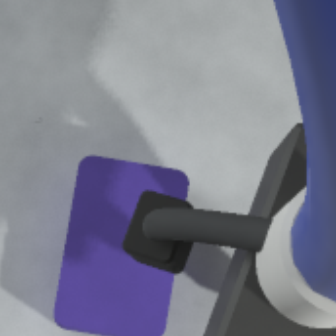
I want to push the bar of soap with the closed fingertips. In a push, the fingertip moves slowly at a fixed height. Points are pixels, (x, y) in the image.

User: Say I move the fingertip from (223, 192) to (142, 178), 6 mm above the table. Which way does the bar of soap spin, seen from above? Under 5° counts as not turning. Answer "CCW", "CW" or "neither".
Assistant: CCW
